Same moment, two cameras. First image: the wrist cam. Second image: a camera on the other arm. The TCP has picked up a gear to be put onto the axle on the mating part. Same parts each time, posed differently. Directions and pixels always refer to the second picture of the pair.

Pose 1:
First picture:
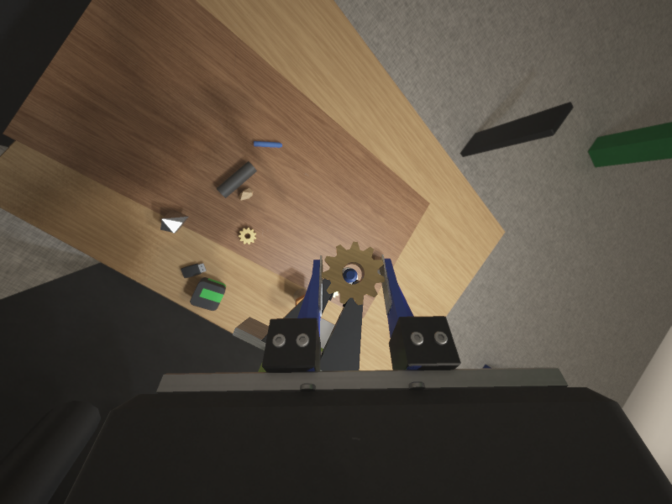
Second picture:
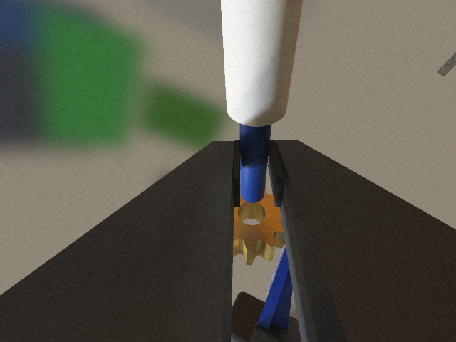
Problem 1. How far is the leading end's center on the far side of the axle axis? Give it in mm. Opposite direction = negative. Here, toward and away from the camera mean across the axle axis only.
0.0
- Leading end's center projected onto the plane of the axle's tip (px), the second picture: (252, 196)
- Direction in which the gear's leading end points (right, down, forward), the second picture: [-0.04, -0.67, -0.74]

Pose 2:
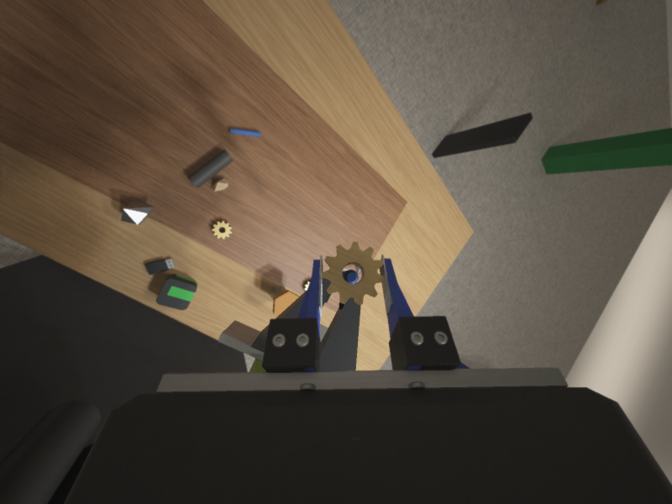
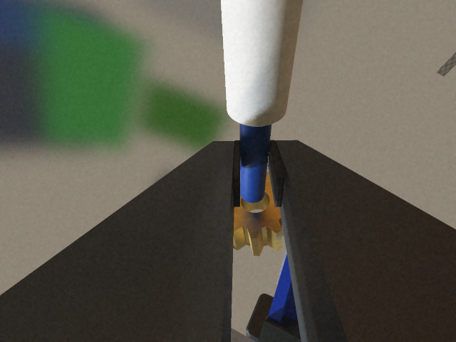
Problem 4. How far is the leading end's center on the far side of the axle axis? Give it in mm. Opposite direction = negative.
1.0
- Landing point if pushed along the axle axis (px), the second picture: (255, 193)
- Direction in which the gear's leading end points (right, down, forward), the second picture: [-0.16, -0.69, -0.71]

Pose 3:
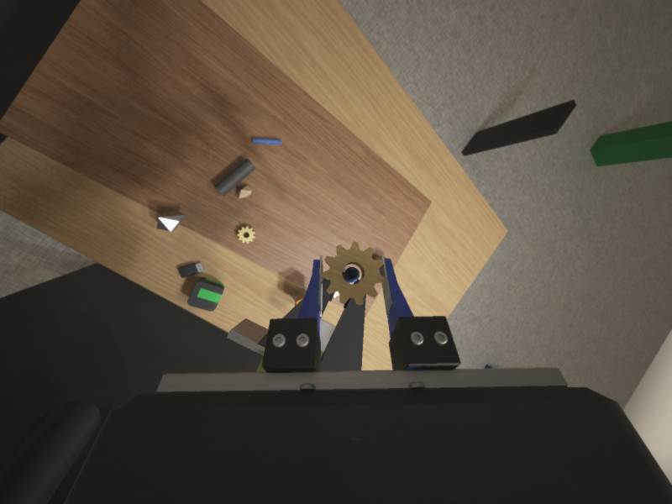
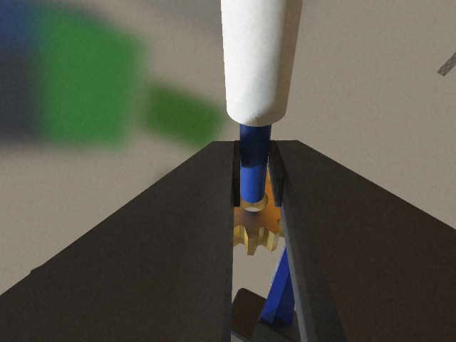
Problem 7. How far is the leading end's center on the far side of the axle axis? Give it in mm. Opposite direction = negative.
-0.1
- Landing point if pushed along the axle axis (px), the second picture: (253, 196)
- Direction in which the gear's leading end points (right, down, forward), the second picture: [-0.04, -0.67, -0.74]
